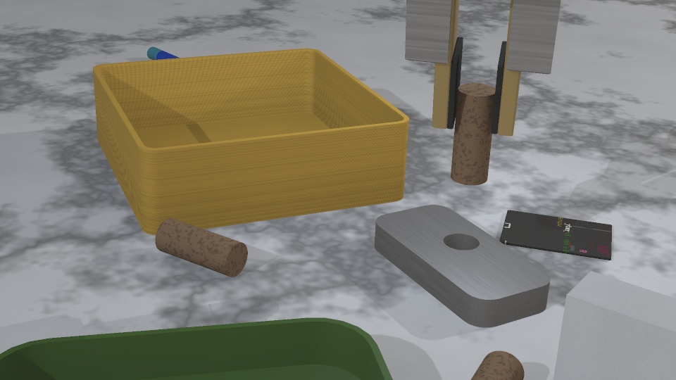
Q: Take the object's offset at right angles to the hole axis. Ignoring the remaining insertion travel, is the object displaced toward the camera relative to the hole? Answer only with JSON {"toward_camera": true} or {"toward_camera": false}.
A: {"toward_camera": true}
